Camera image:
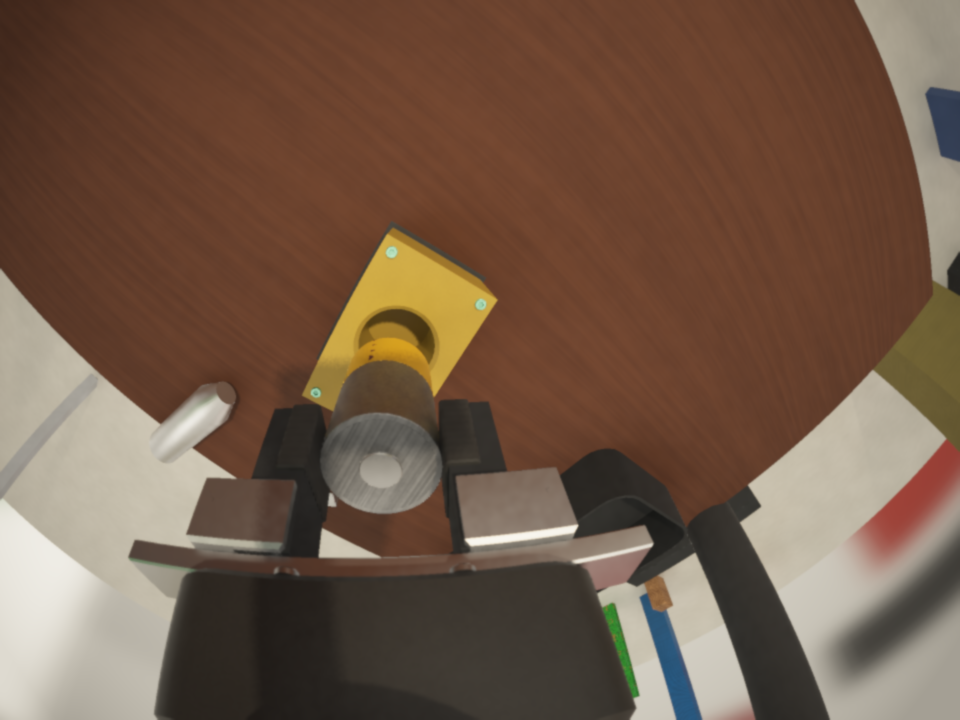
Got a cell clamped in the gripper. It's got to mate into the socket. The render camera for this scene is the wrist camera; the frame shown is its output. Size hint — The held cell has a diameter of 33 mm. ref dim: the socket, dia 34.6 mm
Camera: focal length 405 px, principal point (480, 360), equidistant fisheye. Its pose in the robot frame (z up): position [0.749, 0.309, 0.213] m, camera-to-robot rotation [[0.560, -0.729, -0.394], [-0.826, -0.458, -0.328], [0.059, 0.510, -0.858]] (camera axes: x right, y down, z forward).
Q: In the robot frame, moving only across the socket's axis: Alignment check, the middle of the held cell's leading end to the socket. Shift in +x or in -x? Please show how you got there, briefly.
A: Move right ≈ 1.7 mm, along [0.38, -0.92, -0.07]
Move away from the camera ≈ -4.6 mm, along [-0.91, -0.39, 0.17]
x: 1.7 × 0.38 + -4.6 × -0.91 = 4.8 mm
Answer: +x

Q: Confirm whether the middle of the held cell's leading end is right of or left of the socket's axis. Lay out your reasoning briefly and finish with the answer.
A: Tip at (389, 377), socket at (396, 347)
Gap along the axis ≈ 22.0 mm
Pushed straight in, it lands at (391, 356)
Its miss has a component of 3.8 px left
Scale that way ≈ 2.24 px/mm
Offset = 3.8 / 2.24 = 1.7 mm
Answer: left

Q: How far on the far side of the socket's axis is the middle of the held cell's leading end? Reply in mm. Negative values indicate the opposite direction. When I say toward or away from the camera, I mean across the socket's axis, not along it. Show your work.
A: Tip at (389, 377), socket at (396, 347)
Gap along the axis ≈ 22.0 mm
Pushed straight in, it lands at (391, 356)
Its miss has a component of 9.7 px away from the camera
Scale that way ≈ 2.11 px/mm
Offset = 9.7 / 2.11 = 4.6 mm
Answer: 4.6

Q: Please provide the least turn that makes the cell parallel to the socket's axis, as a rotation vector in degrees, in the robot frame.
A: [0, -1, 0]

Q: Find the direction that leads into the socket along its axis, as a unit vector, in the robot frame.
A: [-0.18, 0.00, -0.98]
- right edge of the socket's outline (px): (434, 352)
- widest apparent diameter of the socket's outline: 77 px
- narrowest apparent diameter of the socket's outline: 73 px
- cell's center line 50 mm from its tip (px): (382, 446)
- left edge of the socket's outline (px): (357, 343)
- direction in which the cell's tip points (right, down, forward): [-0.16, -0.36, 0.92]
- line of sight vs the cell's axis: 23°
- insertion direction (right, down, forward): [-0.16, -0.37, 0.92]
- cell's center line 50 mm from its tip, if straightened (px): (382, 448)
